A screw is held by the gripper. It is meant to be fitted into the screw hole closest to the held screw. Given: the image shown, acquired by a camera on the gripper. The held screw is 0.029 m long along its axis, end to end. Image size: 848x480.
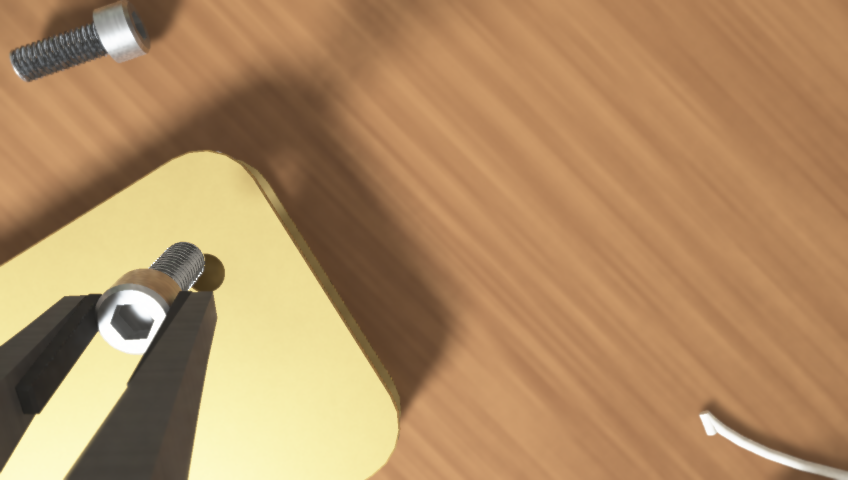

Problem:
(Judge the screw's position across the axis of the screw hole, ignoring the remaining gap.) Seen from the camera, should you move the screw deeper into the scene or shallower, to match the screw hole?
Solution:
Deeper

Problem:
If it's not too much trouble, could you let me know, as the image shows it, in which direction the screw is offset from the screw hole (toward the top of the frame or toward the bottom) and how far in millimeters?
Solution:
Toward the top of the frame, 3.3 mm

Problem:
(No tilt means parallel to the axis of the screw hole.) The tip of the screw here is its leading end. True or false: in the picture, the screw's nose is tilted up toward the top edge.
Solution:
True

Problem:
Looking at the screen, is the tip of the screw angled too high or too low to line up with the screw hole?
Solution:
Too high

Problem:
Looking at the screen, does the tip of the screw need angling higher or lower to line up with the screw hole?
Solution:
Lower

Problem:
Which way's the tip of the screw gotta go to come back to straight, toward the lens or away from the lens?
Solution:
Away

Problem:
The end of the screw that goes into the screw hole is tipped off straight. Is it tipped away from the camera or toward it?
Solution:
toward
